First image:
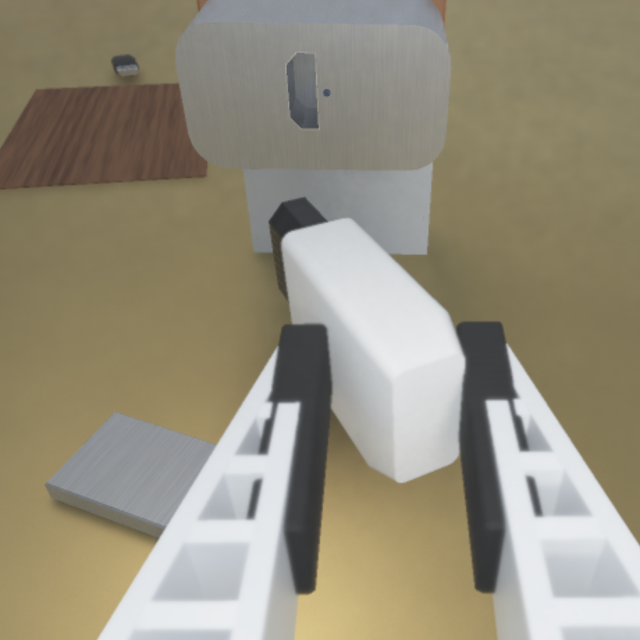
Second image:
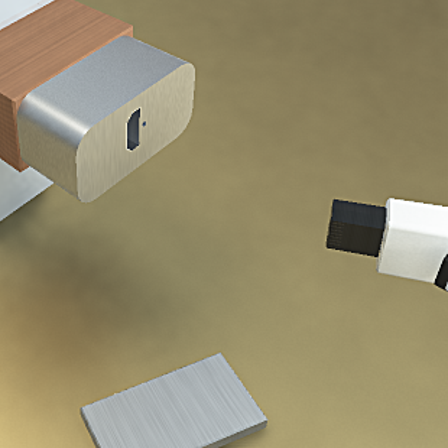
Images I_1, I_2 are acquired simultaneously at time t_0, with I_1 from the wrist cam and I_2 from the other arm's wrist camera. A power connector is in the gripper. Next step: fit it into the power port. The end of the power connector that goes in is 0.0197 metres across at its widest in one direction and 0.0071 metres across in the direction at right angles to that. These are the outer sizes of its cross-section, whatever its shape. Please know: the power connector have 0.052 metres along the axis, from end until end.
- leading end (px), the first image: [291, 250]
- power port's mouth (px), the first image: [302, 92]
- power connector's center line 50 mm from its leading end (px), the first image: [422, 414]
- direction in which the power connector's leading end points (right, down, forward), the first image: [-0.44, -0.56, 0.70]
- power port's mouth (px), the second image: [133, 131]
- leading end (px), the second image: [329, 226]
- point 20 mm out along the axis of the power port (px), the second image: [172, 153]
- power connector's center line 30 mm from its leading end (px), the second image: [431, 244]
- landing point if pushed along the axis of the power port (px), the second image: [141, 124]
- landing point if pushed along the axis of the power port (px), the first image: [321, 91]
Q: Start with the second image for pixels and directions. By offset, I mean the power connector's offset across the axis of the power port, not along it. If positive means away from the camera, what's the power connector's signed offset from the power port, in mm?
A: +3.4 mm
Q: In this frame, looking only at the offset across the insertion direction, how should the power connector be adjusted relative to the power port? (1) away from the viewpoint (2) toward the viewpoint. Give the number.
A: 2
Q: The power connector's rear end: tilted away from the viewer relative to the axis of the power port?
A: yes
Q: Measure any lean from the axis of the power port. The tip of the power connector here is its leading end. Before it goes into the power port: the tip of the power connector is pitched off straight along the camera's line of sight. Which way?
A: Toward the lens
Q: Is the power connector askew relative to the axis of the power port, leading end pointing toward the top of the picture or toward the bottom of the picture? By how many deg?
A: down, 21 degrees
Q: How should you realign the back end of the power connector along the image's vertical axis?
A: Tilt it down
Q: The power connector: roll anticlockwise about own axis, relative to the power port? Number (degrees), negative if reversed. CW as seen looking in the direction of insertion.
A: 2
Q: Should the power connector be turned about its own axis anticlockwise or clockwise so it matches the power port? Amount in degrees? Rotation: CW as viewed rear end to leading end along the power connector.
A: clockwise, 2 degrees
